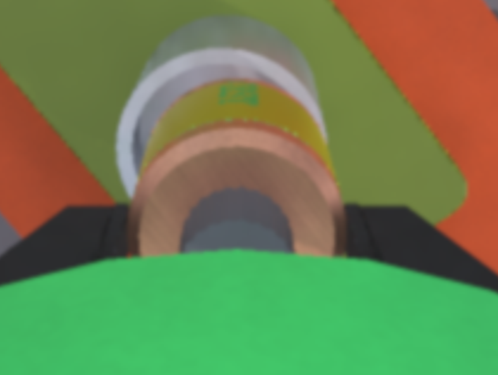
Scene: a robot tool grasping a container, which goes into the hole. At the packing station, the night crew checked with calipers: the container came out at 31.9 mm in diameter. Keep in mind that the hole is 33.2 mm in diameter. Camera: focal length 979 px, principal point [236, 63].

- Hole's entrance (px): [221, 151]
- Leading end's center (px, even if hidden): [236, 163]
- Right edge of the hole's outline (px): [311, 159]
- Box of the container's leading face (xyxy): [157, 86, 316, 237]
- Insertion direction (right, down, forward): [0.02, -0.23, 0.97]
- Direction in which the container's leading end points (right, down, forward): [0.00, -0.23, 0.97]
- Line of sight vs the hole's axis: 19°
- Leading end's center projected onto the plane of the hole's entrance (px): [237, 148]

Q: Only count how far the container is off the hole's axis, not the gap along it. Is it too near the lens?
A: Yes

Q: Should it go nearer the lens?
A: No

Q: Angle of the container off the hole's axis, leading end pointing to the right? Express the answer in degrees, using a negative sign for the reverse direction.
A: -1

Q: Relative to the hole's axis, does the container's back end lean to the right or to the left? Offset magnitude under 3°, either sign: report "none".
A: none
